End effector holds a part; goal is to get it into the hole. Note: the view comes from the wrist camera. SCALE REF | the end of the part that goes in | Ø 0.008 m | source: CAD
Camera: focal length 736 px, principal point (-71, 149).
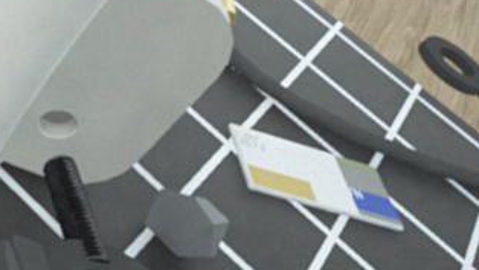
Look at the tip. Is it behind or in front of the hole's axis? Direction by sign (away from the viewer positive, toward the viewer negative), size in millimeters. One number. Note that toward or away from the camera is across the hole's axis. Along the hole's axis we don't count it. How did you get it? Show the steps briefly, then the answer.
Tip at (58, 166), hole at (57, 124)
Gap along the axis ≈ 13.2 mm
Pushed straight in, it lands at (60, 126)
Its miss has a component of 1.9 px away from the viewer
Scale that way ≈ 2.89 px/mm
Offset = 1.9 / 2.89 = 0.7 mm
So: +0.7
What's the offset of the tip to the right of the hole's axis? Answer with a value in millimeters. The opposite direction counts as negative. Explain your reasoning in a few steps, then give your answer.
Tip at (58, 166), hole at (57, 124)
Gap along the axis ≈ 13.2 mm
Pushed straight in, it lands at (60, 126)
Its miss has a component of 2.8 px to the right
Scale that way ≈ 4.11 px/mm
Offset = 2.8 / 4.11 = 0.7 mm
So: +0.7
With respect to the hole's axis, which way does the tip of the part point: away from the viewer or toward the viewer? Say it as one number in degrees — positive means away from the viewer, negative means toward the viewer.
+1
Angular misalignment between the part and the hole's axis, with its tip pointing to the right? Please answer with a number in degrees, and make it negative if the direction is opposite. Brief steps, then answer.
Tip at (58, 166)
20 mm back along its center line: (80, 231)
If it were straight, that would be at (56, 234)
The difference has a component of 23.7 px to the right
At about 4.71 px/mm, that's 23.7 / 4.71 = 5.0 mm
Its tail end leans asin(5.0 / 20) = 14° that way, so its tip points to the left
So: -14
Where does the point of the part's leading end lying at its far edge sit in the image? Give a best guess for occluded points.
(58, 177)
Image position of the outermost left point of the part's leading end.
(42, 168)
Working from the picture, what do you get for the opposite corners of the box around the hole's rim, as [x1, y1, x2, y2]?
[39, 111, 76, 137]
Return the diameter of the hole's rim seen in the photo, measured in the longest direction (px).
37
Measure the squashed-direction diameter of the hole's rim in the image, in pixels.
26
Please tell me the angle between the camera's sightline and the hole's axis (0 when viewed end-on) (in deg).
44
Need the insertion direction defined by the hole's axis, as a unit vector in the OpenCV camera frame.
[0.15, -0.72, 0.68]
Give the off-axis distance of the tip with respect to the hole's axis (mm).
0.9
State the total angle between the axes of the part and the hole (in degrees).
15
